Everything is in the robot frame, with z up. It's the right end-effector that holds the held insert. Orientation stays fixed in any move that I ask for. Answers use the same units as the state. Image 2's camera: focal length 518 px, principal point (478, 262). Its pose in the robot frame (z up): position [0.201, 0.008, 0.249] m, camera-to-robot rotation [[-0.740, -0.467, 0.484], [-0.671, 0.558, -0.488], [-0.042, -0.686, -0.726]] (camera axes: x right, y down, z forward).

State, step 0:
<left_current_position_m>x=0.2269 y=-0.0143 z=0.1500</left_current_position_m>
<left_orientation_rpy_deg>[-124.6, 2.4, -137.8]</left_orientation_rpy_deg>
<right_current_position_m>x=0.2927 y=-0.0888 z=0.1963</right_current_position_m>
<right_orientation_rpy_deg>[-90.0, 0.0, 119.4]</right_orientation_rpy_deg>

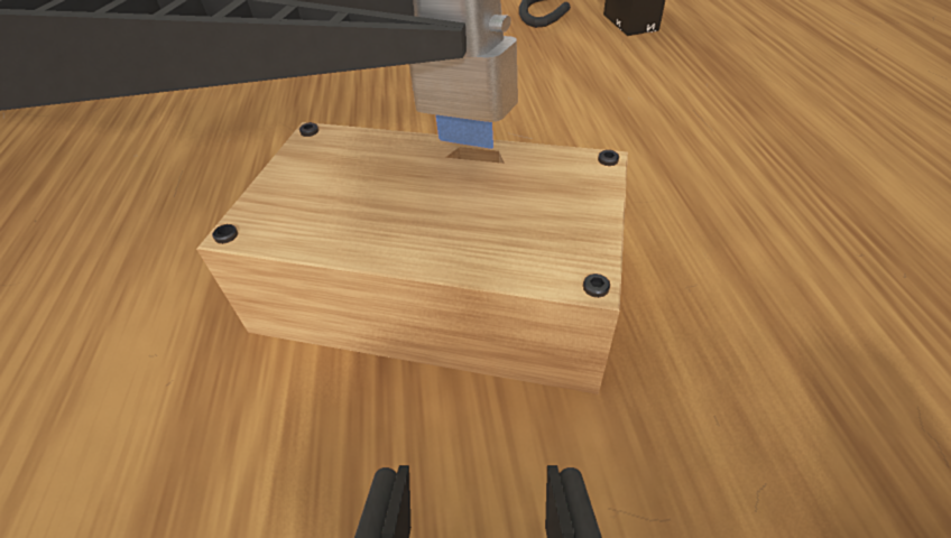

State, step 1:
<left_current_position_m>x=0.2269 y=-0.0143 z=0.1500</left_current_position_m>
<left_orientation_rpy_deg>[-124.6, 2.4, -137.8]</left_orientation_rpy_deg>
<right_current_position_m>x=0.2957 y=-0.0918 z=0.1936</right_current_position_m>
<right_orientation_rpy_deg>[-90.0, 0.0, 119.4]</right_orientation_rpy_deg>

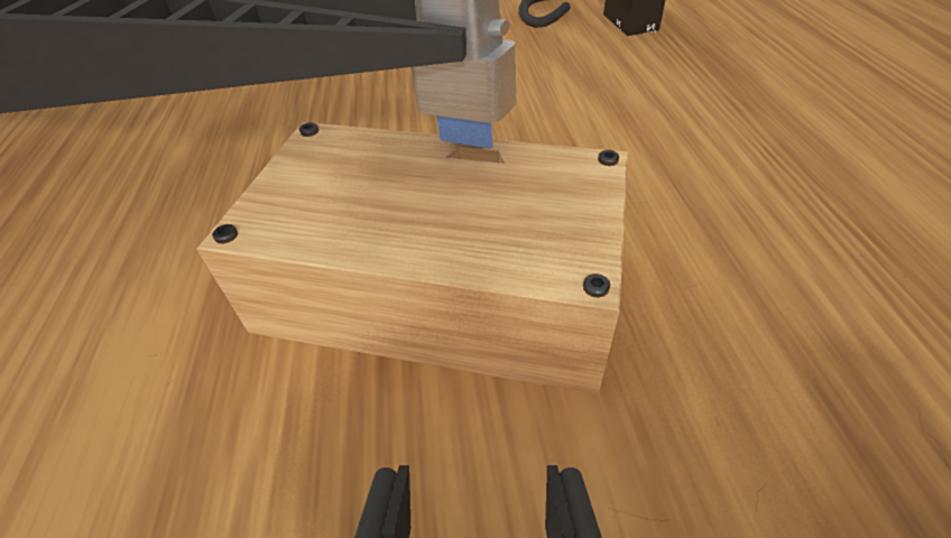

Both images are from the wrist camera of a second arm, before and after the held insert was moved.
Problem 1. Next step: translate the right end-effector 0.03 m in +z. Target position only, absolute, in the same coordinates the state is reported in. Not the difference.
x=0.2957 y=-0.0918 z=0.2236
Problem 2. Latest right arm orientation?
[-90.0, 0.0, 119.4]
